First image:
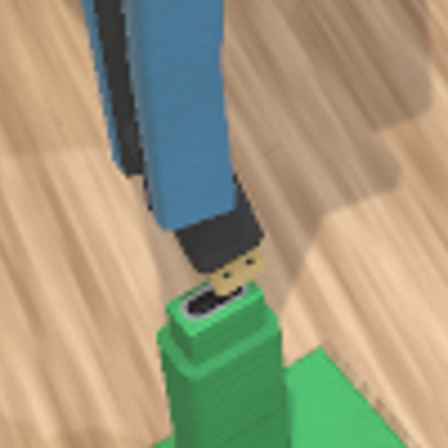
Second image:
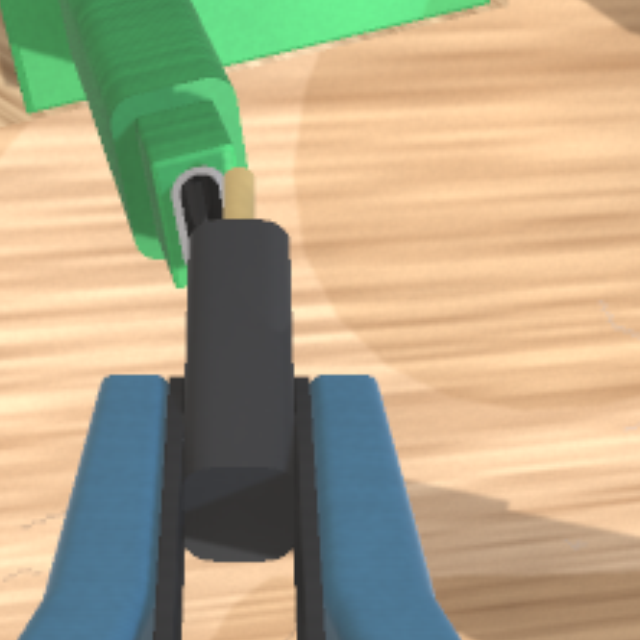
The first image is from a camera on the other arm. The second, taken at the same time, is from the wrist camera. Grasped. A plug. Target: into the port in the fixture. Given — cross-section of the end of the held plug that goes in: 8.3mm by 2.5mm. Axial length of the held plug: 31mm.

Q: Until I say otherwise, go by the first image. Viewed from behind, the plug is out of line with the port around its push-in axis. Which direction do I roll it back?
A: Counterclockwise
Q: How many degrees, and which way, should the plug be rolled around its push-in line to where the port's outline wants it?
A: 7° counterclockwise.
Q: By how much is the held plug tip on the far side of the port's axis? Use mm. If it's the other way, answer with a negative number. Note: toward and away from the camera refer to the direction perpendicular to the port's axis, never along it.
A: -1
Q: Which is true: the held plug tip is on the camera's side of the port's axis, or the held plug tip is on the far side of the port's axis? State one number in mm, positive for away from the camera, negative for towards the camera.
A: -1
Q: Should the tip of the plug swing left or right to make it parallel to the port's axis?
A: Left
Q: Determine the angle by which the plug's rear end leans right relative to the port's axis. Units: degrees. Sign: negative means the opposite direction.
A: -15
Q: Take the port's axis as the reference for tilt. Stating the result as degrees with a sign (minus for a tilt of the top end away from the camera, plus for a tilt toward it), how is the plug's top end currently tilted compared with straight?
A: -9°
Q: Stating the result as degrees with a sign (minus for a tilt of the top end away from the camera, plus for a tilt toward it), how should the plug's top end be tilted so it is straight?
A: +9°
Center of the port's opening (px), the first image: (214, 297)
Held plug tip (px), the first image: (242, 279)
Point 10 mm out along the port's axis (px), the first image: (208, 254)
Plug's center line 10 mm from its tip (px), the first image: (218, 231)
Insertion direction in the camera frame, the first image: [0.07, 0.64, 0.76]
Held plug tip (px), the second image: (239, 204)
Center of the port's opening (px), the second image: (204, 220)
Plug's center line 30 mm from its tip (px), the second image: (239, 508)
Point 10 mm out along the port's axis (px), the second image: (232, 288)
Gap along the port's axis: 4 mm
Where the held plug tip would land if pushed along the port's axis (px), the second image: (227, 178)
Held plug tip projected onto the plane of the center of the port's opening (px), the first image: (244, 297)
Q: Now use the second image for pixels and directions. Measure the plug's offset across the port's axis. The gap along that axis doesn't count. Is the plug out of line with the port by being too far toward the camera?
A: Yes
